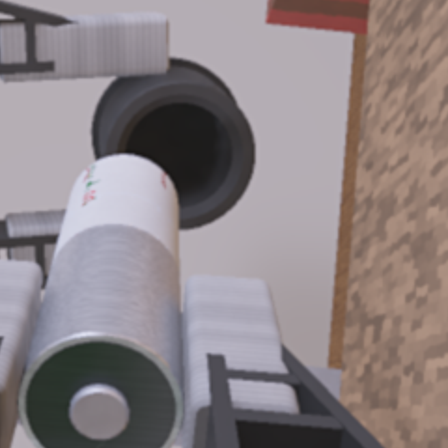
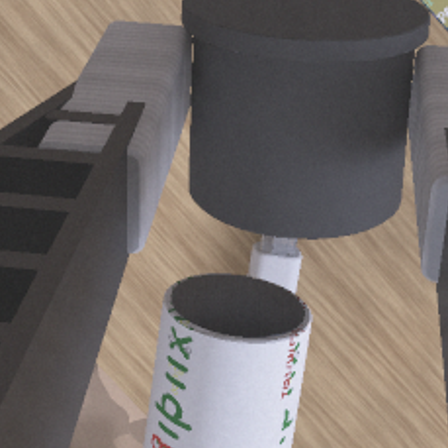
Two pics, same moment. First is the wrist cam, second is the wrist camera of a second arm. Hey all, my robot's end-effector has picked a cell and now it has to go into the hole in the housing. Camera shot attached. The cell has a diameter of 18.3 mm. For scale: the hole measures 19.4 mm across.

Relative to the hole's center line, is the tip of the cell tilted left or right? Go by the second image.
right

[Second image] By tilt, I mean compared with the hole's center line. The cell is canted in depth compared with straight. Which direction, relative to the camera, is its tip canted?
Away from the camera

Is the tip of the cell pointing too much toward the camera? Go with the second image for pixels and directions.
No

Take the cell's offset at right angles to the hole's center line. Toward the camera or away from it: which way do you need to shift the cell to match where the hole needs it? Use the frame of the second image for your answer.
Away

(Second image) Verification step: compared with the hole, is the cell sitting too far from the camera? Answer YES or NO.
NO

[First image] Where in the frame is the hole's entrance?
[179, 158]

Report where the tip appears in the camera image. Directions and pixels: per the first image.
[123, 206]

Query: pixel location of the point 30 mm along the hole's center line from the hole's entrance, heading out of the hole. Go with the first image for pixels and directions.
[202, 200]

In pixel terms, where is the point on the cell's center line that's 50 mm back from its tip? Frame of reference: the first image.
[107, 344]

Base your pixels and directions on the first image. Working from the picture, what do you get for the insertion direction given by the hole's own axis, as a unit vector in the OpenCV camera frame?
[0.00, -0.29, 0.96]

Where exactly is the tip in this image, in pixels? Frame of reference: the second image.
[238, 303]

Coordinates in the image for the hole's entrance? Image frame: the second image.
[294, 191]

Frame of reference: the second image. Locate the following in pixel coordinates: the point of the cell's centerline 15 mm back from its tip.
[221, 415]

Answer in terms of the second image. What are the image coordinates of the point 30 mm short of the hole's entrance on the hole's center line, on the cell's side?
[282, 393]

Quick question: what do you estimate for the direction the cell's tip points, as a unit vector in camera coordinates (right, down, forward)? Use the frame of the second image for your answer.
[0.14, -0.98, -0.17]

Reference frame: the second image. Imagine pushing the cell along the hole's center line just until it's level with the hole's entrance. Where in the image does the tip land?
[241, 224]

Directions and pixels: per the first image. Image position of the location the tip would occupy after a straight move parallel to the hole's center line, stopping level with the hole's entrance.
[120, 191]

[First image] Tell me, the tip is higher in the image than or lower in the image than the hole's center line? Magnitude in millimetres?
lower, 6.1 mm

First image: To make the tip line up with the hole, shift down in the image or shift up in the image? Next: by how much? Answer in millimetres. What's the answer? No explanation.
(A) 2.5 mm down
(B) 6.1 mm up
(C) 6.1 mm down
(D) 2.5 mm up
B
